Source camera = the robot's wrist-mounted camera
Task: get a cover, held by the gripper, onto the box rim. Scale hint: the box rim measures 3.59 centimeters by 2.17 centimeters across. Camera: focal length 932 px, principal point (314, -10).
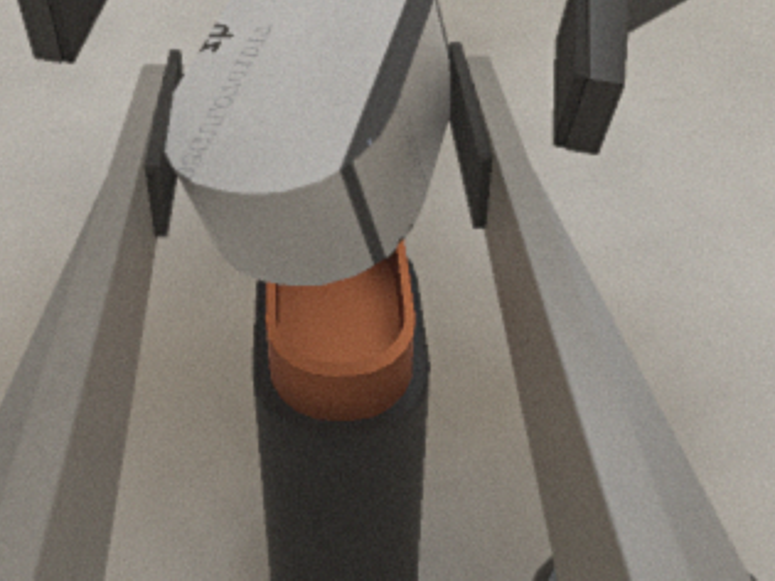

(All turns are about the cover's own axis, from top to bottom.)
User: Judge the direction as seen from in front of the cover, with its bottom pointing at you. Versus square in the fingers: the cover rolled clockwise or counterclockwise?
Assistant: counterclockwise
